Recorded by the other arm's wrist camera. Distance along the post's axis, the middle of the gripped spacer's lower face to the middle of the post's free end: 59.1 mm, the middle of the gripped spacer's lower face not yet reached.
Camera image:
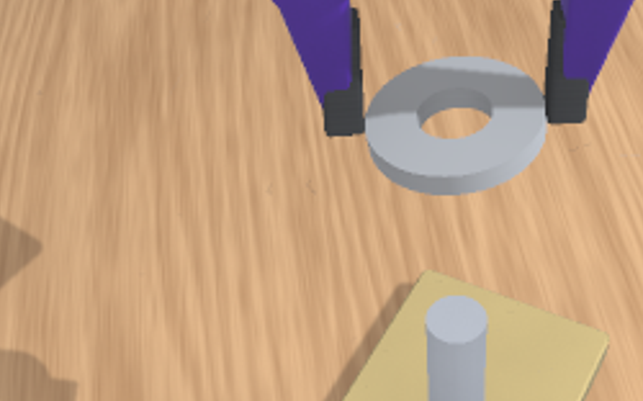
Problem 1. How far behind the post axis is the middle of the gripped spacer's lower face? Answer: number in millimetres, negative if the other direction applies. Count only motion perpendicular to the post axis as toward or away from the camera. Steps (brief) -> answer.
Bottom at [457, 132], post at [456, 318]
Gap along the axis ≈ 59.1 mm
Pushed straight on, it lands at [454, 308]
Its miss has a component of 10.2 px away from the viewer
Scale that way ≈ 3.13 px/mm
Offset = 10.2 / 3.13 = 3.3 mm
Answer: +3.3
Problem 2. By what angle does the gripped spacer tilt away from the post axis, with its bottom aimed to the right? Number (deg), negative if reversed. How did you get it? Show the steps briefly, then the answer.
Bottom at [457, 132]
10 mm back along its center line: [452, 96]
If it were straight, that would be at [457, 96]
The difference has a component of 5.5 px to the left
At about 4.91 px/mm, that's 5.5 / 4.91 = 1.1 mm
Its top leans asin(1.1 / 10) = 6° that way, so its bottom points to the right
Answer: +6
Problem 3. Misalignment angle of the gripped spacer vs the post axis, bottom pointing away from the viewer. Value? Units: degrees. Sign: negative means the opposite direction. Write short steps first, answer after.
Bottom at [457, 132]
10 mm back along its center line: [452, 96]
If it were straight, that would be at [457, 96]
The difference has a component of 0.2 px toward the viewer
At about 3.13 px/mm, that's 0.2 / 3.13 = 0.1 mm
Its top leans asin(0.1 / 10) = 1° that way, so its bottom points away from the viewer
Answer: +1
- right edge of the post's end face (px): [487, 319]
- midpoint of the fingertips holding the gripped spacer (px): [455, 117]
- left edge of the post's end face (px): [425, 318]
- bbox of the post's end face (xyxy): [425, 295, 487, 343]
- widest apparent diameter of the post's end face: 61 px
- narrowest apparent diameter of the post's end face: 48 px
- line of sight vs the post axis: 38°
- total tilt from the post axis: 6°
